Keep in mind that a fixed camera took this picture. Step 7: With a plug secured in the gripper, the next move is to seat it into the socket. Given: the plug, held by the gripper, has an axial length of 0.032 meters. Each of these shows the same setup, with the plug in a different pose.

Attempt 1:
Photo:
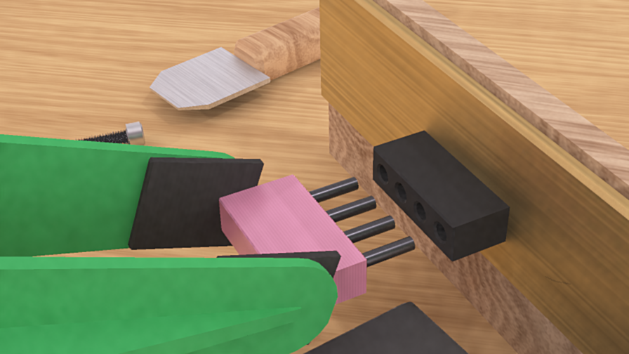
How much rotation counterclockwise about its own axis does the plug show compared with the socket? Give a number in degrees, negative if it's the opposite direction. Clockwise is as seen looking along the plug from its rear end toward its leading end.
0

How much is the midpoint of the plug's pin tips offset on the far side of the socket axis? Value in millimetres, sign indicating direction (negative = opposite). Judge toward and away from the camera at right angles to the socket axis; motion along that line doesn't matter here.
0.0

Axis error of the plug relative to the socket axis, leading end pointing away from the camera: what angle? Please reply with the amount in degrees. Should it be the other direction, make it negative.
0

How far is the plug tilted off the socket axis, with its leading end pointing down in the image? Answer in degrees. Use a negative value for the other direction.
0
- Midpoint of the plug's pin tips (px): (382, 212)
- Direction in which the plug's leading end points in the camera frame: [0.89, -0.29, 0.36]

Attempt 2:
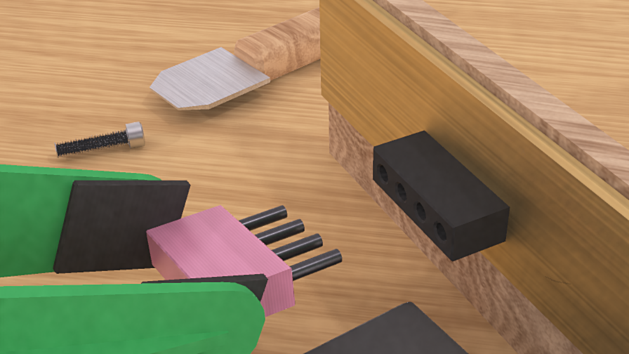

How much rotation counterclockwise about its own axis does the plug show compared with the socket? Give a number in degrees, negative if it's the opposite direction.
+10

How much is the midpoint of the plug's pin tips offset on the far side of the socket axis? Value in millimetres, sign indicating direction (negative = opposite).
+6.7

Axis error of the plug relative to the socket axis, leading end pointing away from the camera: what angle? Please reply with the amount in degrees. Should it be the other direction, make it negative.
+3

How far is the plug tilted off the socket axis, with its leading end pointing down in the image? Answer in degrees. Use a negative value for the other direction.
-1
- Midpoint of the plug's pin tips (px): (310, 232)
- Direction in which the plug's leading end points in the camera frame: [0.86, -0.29, 0.41]
